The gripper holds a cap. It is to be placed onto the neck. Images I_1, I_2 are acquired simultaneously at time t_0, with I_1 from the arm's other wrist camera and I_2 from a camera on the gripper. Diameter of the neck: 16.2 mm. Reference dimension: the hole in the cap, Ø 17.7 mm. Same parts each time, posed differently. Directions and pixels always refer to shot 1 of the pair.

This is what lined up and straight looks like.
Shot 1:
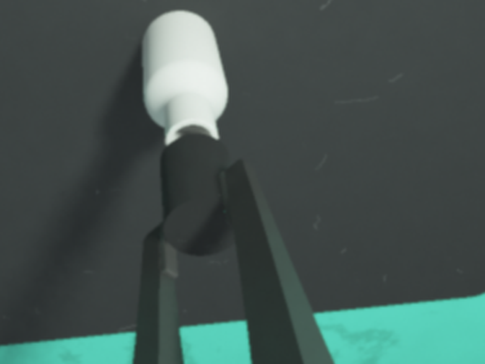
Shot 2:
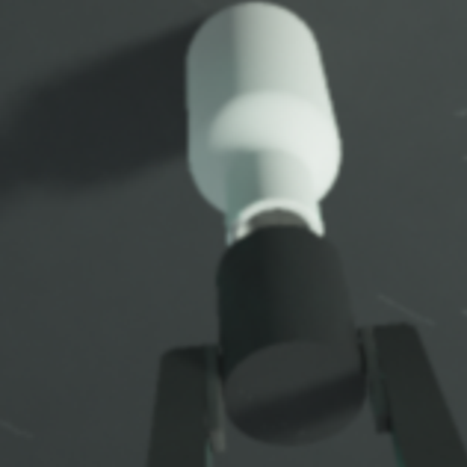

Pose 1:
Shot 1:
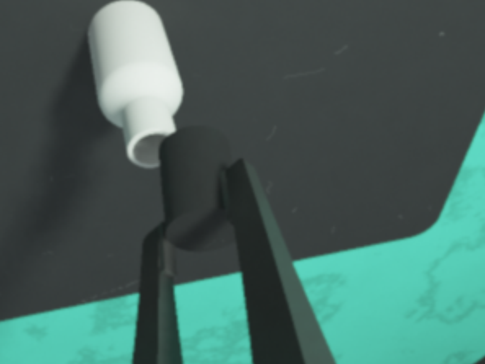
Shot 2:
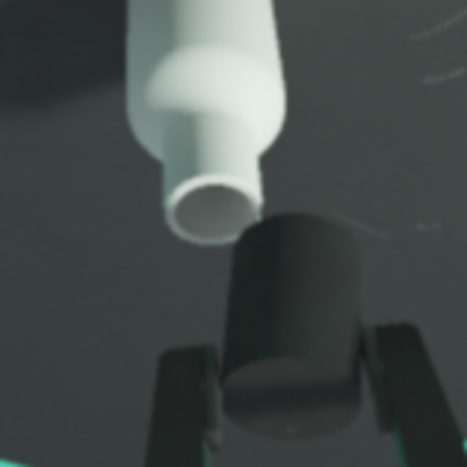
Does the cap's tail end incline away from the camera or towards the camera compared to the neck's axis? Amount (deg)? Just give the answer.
away, 4 degrees
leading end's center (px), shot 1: [193, 149]
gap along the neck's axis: 10.1 mm

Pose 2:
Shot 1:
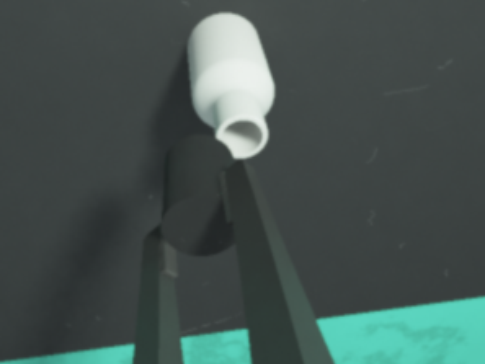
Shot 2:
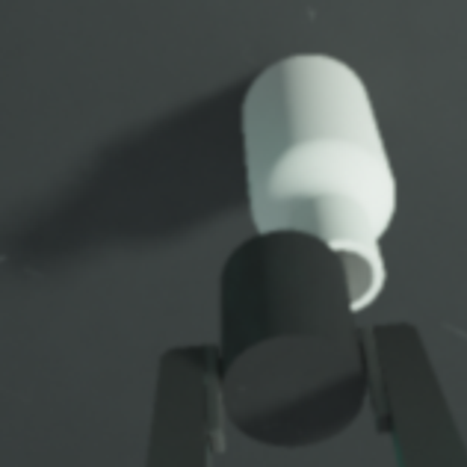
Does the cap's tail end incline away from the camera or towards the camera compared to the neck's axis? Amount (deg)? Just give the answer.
towards, 1 degree
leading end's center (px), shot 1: [199, 163]
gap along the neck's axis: 12.7 mm

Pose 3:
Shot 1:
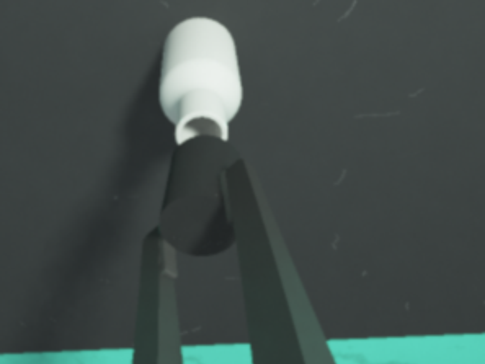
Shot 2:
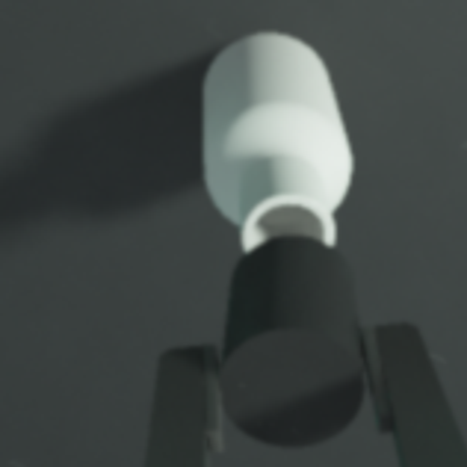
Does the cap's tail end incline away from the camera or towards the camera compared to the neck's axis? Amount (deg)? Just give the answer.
away, 1 degree
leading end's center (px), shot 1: [206, 163]
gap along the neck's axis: 13.9 mm

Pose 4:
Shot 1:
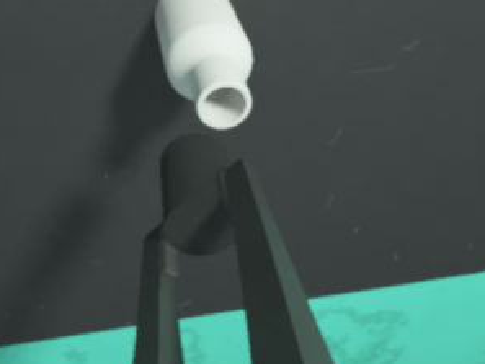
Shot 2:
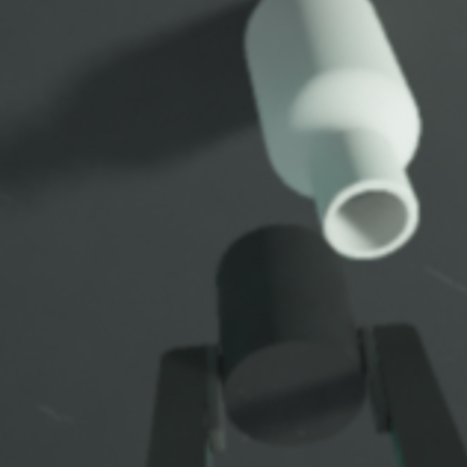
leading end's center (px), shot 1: [194, 161]
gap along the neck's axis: 7.5 mm

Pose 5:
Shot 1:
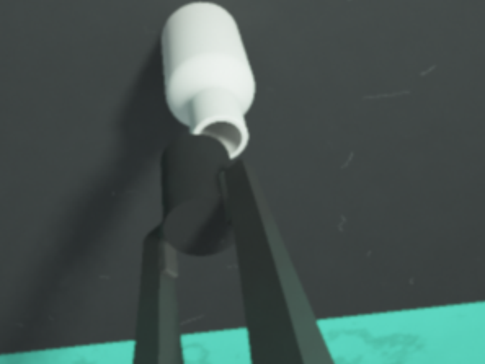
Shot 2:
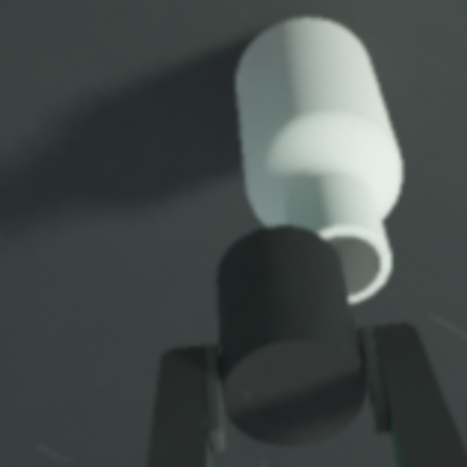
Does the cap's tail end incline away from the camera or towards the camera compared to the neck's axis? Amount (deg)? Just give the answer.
towards, 1 degree
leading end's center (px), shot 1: [195, 162]
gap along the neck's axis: 0.3 mm
